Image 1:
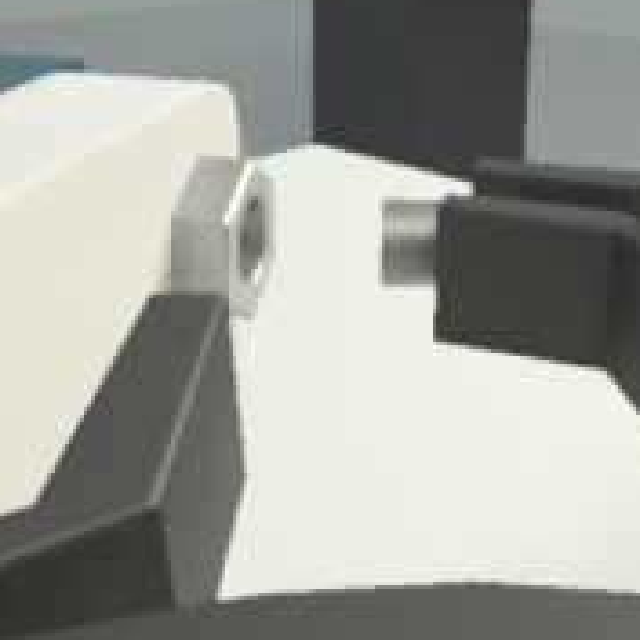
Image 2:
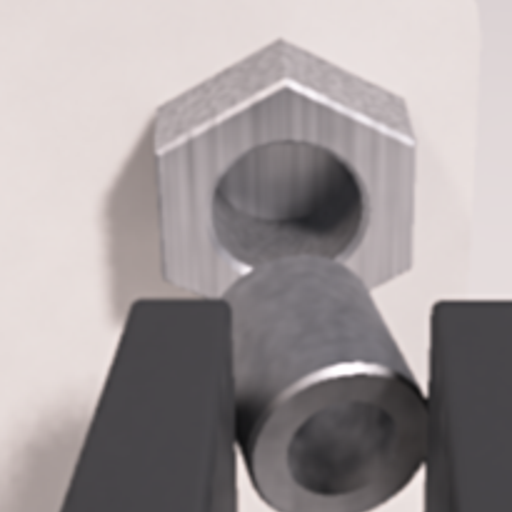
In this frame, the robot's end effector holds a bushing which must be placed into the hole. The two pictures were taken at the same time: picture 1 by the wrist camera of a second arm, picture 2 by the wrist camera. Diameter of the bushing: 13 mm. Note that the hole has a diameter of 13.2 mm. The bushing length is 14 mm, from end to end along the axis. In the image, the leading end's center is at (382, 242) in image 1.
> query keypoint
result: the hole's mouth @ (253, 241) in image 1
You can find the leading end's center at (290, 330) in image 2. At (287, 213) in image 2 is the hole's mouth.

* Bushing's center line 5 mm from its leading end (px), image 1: (416, 243)
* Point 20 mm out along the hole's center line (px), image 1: (383, 252)
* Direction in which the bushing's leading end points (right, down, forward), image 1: [-1.00, -0.02, -0.03]
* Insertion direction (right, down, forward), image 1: [-0.99, -0.07, 0.15]
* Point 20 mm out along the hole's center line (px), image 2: (302, 350)
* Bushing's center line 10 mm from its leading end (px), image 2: (326, 411)
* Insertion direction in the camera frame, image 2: [-0.08, -0.46, 0.89]
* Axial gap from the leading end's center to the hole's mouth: 20 mm
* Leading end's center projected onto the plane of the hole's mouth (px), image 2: (276, 195)
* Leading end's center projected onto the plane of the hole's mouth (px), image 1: (251, 231)
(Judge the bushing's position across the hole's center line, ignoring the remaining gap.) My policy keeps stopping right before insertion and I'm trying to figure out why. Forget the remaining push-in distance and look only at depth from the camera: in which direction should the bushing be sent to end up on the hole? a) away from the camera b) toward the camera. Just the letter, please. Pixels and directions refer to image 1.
a
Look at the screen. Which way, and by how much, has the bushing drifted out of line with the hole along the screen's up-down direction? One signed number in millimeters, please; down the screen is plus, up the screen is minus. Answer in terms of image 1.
-1 mm
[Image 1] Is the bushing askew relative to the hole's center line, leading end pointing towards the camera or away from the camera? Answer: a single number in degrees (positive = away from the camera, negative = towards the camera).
-10
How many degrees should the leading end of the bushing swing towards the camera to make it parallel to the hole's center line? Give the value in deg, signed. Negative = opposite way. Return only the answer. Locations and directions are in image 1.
-10
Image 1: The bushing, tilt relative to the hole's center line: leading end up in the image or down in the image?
Down
